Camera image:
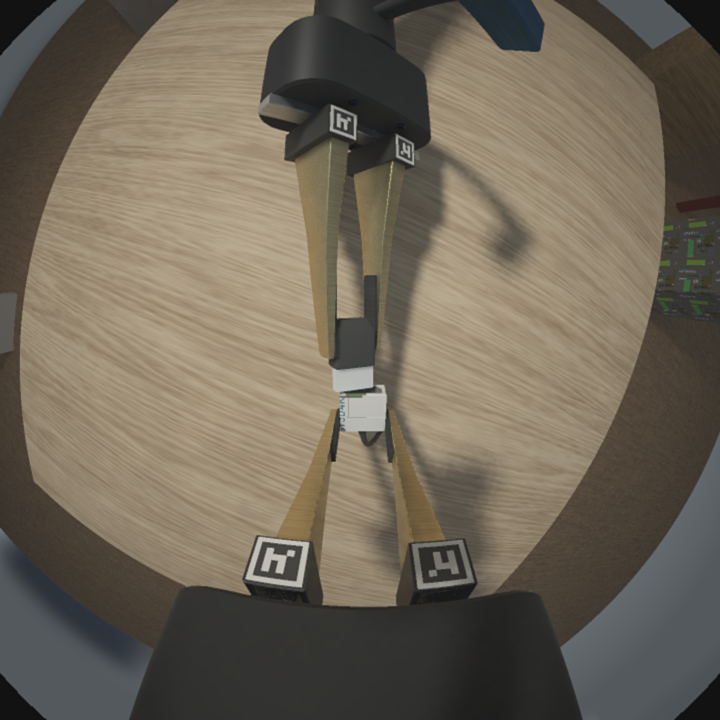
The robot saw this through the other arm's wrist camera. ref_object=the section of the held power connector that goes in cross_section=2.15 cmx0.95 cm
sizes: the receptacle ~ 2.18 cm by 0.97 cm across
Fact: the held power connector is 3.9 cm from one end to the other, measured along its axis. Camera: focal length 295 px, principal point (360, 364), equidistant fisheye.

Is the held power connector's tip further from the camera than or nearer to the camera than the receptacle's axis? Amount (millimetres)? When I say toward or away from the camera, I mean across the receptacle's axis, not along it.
0.9 mm nearer

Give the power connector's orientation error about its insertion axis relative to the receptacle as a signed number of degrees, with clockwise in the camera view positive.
-21°

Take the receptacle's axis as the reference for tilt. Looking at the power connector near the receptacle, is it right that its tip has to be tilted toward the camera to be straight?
No

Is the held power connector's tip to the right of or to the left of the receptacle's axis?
Left

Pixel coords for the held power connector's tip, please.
(351, 387)

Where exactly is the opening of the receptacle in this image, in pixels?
(362, 389)

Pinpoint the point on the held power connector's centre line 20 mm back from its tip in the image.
(351, 352)

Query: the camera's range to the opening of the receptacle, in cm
16.7 cm

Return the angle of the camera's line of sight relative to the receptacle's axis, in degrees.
65

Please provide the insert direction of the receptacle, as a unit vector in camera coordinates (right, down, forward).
[-0.01, 0.94, 0.35]

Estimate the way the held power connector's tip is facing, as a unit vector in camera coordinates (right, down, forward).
[0.00, 0.96, 0.26]

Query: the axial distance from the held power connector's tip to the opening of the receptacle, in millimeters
1.9

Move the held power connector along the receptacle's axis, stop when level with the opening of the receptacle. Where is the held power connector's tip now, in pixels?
(351, 390)

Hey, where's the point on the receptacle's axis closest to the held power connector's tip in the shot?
(362, 386)

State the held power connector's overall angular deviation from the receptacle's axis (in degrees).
5
